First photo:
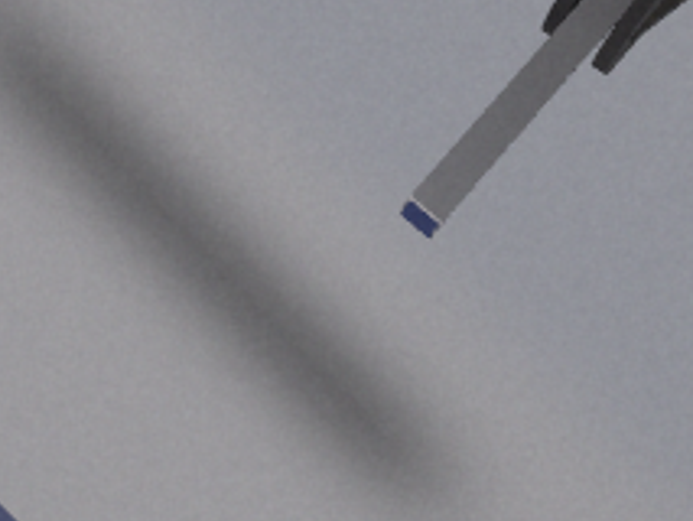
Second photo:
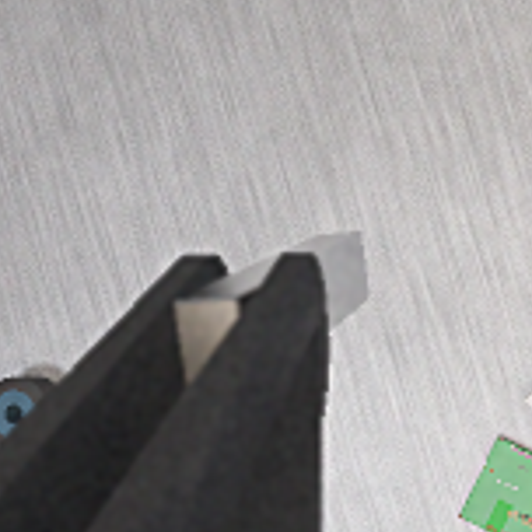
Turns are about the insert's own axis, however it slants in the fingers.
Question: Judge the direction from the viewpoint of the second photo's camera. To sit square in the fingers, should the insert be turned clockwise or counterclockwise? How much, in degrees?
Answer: clockwise, 5 degrees
